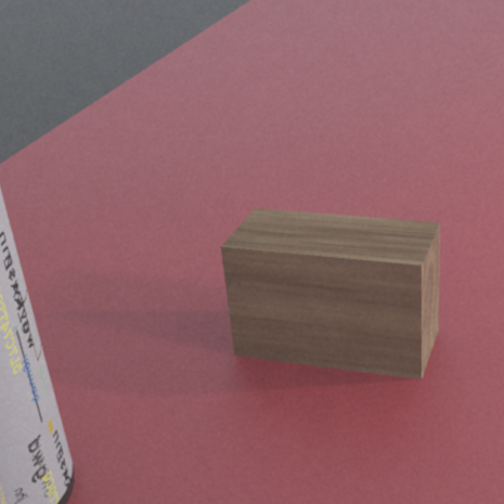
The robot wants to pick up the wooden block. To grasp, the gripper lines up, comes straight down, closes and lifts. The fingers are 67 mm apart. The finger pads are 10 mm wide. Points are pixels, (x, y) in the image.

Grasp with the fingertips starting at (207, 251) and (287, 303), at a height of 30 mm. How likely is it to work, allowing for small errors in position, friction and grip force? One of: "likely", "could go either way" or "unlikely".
unlikely
